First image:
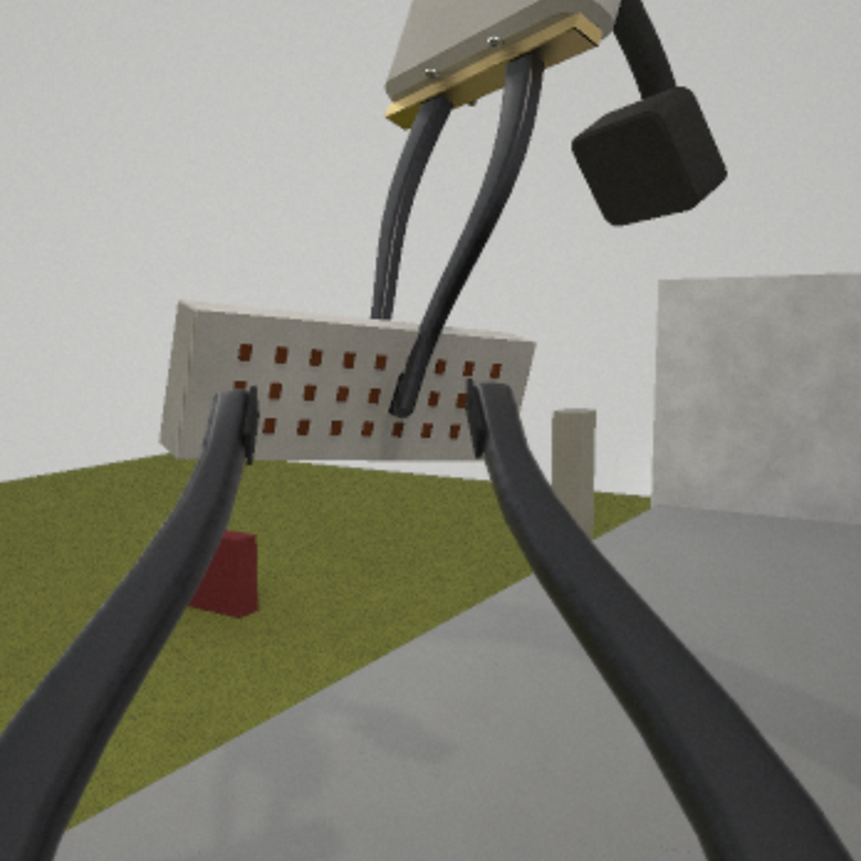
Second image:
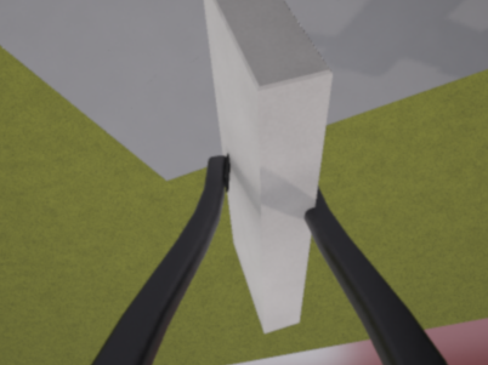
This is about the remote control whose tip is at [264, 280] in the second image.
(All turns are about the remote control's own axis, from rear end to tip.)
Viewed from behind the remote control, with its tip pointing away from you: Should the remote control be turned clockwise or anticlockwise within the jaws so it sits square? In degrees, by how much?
17 degrees clockwise
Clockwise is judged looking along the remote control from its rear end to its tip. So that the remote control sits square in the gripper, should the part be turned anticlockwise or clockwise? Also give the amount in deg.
17 degrees clockwise
